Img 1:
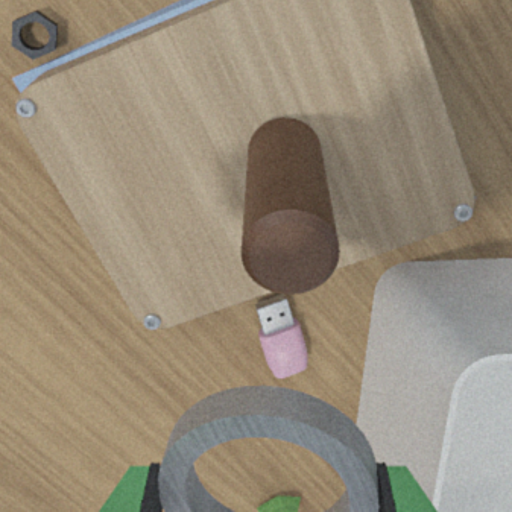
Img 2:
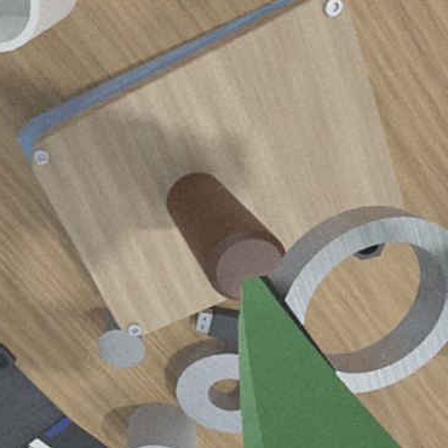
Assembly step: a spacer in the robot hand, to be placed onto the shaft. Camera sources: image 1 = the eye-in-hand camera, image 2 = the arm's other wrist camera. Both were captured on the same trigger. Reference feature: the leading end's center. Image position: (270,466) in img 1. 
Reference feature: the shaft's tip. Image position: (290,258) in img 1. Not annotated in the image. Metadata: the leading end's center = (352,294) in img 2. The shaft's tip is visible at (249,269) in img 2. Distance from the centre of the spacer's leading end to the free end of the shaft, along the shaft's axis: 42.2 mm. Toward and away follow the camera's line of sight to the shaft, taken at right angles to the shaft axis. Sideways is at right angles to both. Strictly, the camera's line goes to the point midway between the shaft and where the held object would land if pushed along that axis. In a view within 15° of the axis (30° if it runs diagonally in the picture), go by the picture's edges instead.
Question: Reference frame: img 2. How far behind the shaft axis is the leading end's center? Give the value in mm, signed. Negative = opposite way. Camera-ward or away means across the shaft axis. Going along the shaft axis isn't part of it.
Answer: -9
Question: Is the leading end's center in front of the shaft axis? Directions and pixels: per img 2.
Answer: yes
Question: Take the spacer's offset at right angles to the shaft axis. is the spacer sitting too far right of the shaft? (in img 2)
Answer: yes
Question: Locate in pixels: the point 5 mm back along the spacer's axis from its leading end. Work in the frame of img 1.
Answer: (267,491)
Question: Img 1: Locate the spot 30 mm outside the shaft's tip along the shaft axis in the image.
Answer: (295,348)
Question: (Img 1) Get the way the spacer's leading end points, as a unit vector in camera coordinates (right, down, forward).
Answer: [0.11, -0.39, 0.91]
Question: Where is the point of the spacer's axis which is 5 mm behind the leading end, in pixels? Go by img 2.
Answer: (369,306)
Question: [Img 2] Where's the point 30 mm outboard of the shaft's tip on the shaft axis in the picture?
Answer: (295,328)
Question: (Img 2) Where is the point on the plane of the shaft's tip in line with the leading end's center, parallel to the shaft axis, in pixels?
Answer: (269,217)
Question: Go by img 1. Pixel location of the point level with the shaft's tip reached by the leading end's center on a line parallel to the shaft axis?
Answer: (269,313)
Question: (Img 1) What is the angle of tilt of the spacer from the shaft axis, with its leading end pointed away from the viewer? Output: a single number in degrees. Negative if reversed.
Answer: 0
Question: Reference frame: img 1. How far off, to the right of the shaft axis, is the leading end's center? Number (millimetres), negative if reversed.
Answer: -5
